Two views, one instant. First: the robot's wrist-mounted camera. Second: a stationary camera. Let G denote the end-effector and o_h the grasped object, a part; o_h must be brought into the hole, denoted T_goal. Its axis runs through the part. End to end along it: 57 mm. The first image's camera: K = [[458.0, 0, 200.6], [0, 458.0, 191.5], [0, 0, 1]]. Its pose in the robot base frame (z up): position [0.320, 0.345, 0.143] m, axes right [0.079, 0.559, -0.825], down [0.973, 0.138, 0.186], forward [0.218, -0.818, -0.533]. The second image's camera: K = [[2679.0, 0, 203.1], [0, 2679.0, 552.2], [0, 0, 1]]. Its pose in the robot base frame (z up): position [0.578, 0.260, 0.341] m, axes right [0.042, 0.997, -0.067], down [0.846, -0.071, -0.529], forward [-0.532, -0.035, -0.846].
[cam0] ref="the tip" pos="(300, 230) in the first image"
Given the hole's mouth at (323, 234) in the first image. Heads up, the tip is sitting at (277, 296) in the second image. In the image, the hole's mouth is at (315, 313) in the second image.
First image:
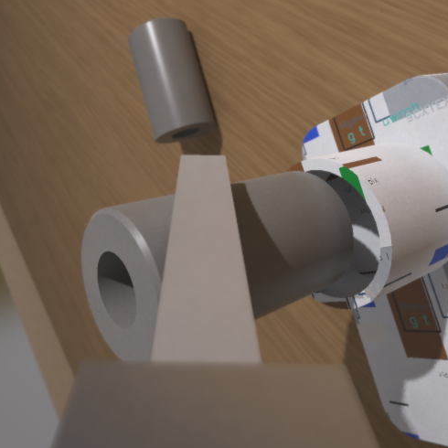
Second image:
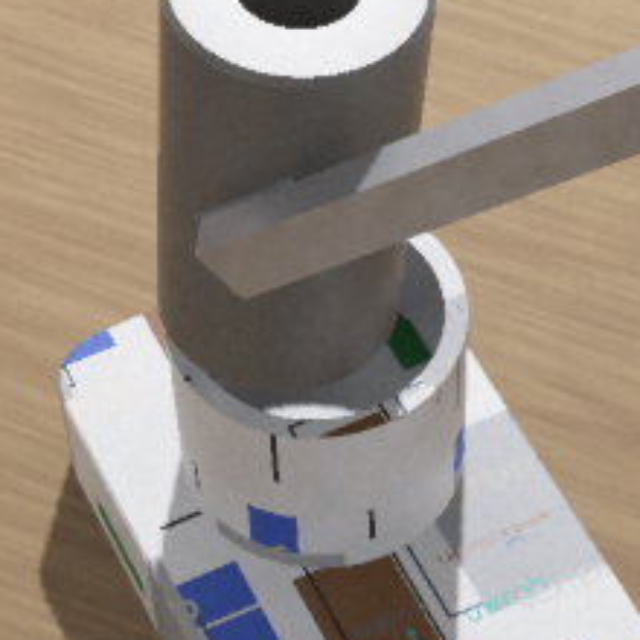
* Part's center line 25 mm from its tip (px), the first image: (233, 251)
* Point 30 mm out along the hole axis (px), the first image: (234, 264)
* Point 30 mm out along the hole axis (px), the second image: (308, 168)
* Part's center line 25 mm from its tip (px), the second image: (286, 168)
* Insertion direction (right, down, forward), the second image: [0.07, 0.53, 0.85]
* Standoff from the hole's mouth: 3.2 mm
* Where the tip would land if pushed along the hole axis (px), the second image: (278, 311)
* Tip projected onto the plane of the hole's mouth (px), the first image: (309, 227)

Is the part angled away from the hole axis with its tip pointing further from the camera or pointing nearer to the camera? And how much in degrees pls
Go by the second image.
2° nearer

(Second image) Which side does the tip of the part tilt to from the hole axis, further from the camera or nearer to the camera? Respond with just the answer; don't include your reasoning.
Nearer

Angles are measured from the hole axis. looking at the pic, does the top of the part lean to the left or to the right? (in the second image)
right

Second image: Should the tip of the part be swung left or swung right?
It should be swung right.

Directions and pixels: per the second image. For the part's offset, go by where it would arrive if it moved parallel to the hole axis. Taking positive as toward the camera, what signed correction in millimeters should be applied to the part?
+0.8 mm

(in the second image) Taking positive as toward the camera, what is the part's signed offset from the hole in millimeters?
-0.8 mm

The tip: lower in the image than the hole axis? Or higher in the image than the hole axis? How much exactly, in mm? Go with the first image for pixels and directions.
2.9 mm higher
